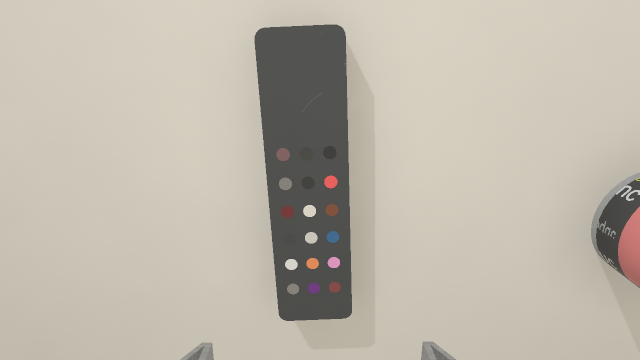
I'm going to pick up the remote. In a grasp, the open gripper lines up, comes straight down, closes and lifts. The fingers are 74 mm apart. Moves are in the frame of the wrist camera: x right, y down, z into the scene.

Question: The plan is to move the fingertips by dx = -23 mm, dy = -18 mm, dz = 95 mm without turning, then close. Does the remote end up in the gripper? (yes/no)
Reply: no
